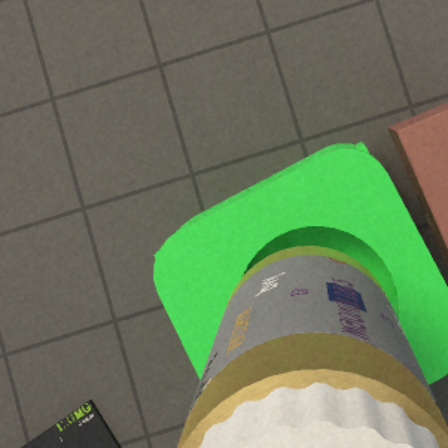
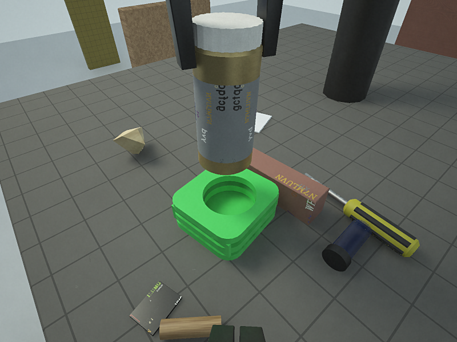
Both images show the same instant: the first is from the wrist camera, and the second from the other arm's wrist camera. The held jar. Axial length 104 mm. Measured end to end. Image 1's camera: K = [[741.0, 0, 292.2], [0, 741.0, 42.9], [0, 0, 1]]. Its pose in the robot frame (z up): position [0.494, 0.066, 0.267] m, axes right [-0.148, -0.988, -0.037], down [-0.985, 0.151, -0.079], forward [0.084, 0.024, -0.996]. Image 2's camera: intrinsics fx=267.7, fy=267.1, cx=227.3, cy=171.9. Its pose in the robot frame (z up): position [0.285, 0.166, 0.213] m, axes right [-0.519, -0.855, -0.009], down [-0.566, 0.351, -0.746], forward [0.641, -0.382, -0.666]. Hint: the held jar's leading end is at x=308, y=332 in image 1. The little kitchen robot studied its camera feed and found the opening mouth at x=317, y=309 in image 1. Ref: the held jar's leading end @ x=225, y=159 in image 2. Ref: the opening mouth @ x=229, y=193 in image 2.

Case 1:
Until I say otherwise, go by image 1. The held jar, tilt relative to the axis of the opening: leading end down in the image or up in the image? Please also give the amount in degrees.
0°
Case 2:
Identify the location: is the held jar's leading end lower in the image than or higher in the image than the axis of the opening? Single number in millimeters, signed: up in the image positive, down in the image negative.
4.7
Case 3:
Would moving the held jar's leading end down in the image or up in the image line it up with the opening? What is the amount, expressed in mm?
down, 4.7 mm
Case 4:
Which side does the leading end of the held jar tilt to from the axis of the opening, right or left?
left
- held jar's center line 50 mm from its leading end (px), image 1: x=312, y=413
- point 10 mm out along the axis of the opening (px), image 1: x=317, y=318
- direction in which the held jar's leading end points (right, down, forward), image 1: [0.01, 0.08, 1.00]
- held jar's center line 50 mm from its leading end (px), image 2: x=225, y=104
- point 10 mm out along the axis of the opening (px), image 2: x=229, y=186
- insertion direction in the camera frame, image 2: [0.01, 0.75, 0.67]
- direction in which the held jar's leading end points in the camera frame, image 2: [-0.02, 0.75, 0.66]
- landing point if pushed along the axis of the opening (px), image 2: x=225, y=191
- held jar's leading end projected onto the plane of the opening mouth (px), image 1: x=310, y=293
